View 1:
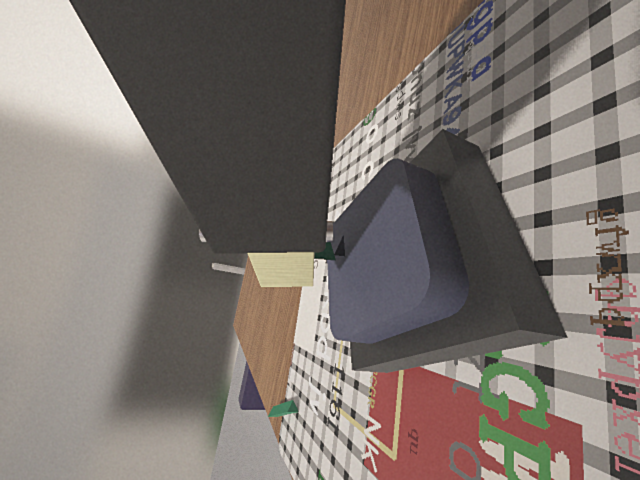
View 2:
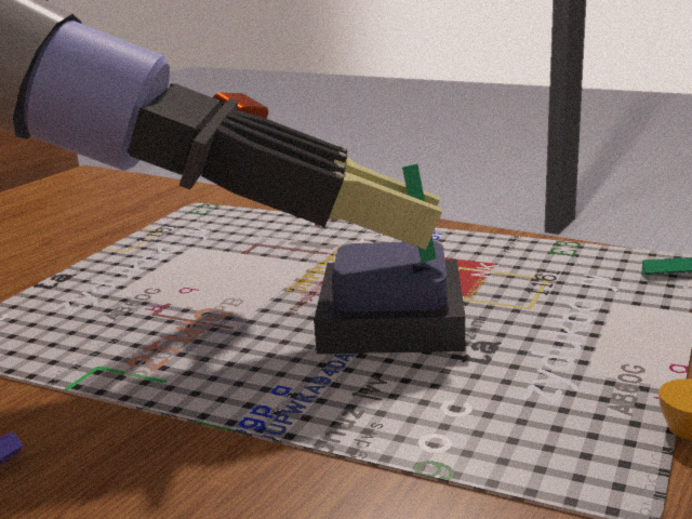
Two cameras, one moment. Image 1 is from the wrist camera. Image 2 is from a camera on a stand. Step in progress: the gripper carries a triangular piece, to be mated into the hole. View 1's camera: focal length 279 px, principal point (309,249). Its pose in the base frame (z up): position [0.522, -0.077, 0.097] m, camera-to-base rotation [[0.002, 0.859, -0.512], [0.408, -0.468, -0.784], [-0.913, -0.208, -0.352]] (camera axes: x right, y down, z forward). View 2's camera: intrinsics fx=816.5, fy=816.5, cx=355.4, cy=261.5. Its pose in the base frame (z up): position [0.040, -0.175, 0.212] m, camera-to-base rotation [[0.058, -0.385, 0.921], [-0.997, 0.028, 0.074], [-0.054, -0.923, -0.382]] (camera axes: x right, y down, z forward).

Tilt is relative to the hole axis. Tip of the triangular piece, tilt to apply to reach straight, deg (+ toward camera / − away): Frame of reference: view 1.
16°
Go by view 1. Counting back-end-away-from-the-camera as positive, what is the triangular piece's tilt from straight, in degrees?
-16 degrees
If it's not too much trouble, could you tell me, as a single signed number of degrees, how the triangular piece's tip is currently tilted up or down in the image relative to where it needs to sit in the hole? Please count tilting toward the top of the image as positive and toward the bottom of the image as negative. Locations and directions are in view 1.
+5°
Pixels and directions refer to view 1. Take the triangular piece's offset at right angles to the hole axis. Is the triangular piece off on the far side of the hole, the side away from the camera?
Yes
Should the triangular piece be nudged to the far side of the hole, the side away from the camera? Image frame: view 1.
No
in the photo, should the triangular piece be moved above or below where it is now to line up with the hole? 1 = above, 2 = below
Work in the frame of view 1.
1
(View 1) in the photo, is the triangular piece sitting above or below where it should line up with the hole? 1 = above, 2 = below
2
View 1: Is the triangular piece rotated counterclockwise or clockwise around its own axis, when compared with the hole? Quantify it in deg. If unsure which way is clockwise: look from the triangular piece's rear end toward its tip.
2 degrees counterclockwise
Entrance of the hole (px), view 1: (340,248)
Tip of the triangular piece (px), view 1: (329,254)
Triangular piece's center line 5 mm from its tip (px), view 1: (321,253)
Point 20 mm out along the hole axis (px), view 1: (302,239)
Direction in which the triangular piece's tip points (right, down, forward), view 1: [0.81, 0.08, 0.59]
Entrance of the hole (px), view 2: (419,269)
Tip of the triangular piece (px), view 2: (426,260)
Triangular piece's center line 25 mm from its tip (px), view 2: (417,216)
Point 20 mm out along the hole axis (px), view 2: (418,235)
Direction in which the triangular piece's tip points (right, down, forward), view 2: [0.21, 0.97, 0.14]
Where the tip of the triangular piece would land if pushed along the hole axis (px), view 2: (426,267)
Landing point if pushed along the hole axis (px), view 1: (337,255)
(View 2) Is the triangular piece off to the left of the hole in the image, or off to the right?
It's off to the right.
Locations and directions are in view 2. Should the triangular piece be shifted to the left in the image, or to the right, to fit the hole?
It should be shifted to the left.
